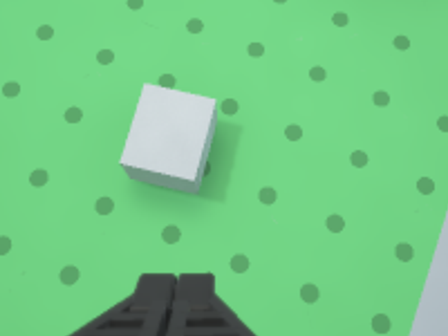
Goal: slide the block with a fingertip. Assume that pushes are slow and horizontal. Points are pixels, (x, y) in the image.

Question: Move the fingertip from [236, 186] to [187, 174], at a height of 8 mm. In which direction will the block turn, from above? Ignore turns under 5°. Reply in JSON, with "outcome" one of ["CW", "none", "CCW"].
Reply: {"outcome": "CW"}

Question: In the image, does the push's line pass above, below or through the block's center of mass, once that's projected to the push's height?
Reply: Below it

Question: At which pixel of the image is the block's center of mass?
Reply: [171, 140]
